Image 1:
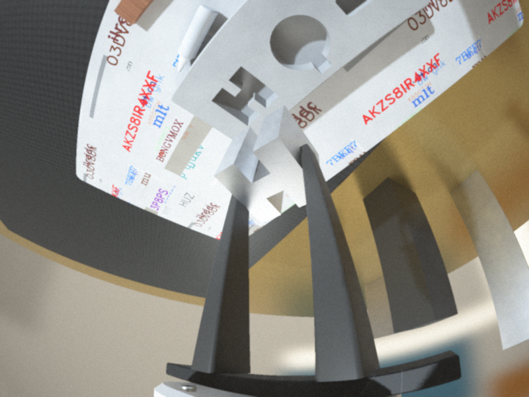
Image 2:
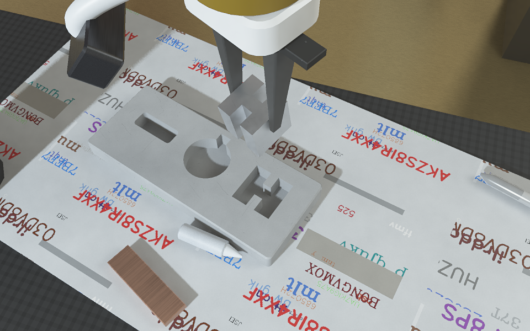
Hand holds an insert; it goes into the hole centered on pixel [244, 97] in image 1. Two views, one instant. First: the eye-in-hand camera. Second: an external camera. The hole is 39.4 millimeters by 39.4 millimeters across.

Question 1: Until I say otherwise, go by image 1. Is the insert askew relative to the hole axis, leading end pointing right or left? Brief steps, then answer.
Leading end at (276, 145)
30 mm back along its center line: (270, 175)
If it were straight, that would be at (277, 181)
The difference has a component of 8.3 px left
At about 2.02 px/mm, that's 8.3 / 2.02 = 4.1 mm
Its tail end leans asin(4.1 / 30) = 8° that way, so its leading end points right
Answer: right

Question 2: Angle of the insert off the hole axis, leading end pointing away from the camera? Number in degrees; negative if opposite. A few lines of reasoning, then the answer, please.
If it were straight, the insert would be seen about 37° from end-on
It's seen about 30° from end-on
Its tail end leans 37 - 30 = 7° towards the camera, so its leading end points away from the camera
Answer: 7

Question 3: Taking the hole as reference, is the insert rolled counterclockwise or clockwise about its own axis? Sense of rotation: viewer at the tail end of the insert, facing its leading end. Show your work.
Across its leading end, its midline runs from (252, 159) to (302, 130)
Matched to the hole, that would run from (255, 162) to (299, 126)
So it's rolled about 11° clockwise
Answer: clockwise

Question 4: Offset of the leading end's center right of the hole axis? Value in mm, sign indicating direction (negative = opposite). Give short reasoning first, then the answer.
Leading end at (276, 145), hole at (244, 97)
Gap along the axis ≈ 63.1 mm
Pushed straight in, it lands at (273, 99)
Its miss has a component of 29.0 px right
Scale that way ≈ 1.24 px/mm
Offset = 29.0 / 1.24 = 23.4 mm
Answer: 23.4
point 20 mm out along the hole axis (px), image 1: (242, 109)
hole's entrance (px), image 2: (262, 191)
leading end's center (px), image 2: (259, 127)
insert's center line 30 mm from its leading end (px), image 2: (253, 109)
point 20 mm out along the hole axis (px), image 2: (262, 179)
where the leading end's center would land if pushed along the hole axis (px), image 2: (260, 168)

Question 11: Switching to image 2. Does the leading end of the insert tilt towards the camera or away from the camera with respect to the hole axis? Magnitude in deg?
away, 8 degrees
